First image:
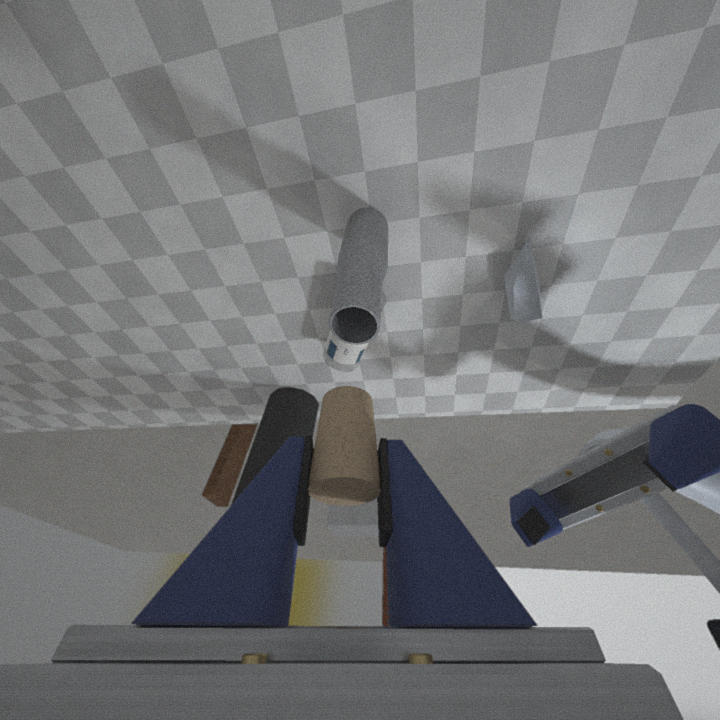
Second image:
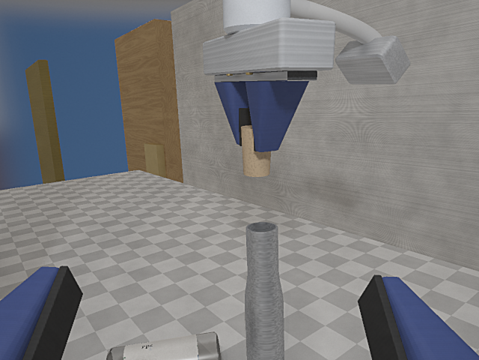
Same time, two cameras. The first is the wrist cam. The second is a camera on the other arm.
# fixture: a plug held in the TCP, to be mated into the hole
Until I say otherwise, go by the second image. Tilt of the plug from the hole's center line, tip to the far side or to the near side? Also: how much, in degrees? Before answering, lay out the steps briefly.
If it were straight, the plug would be seen about 79° from end-on
It's seen about 76° from end-on
Its back end leans 79 - 76 = 3° to the near side, so its tip points to the far side
Final answer: far side, 3°

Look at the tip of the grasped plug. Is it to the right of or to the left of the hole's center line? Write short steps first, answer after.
Tip at (256, 173), hole at (261, 226)
Gap along the axis ≈ 45.5 mm
Pushed straight in, it lands at (258, 228)
Its miss has a component of 3.5 px left
Scale that way ≈ 1.21 px/mm
Offset = 3.5 / 1.21 = 2.9 mm
Final answer: left

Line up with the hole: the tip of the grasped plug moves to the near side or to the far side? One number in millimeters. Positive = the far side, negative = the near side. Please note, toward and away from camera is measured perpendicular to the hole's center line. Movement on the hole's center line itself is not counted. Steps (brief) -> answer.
The second image: tip at (256, 173), hole at (261, 226)
The first image: tip at (347, 401), hole at (354, 325)
Let g be the gap along the axis, d the offset away from the second image's camera, and s the offset to the right in the second image
s ≈ -2.9 mm
In the second image it looks 42.0 mm out along the axis: 0.94 g + 0.33 d = 42.0
In the first image it looks 1.3 mm across the axis (right is positive): -0.91 d + 0.4 s = 1.3
Solving: g = 45.6 mm, d = -2.7 mm
Final answer: 2.7

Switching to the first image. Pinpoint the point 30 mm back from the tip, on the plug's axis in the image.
(345, 472)

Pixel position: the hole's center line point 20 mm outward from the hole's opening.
(350, 352)

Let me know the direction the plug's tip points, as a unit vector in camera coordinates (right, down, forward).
[0.00, -0.71, 0.70]

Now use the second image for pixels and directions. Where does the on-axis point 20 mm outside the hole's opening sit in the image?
(261, 203)

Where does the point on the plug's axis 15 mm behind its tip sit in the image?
(256, 155)

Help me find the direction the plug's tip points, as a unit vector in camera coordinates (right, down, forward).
[0.01, 0.96, 0.27]

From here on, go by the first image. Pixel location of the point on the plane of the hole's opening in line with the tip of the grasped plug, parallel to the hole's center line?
(356, 331)
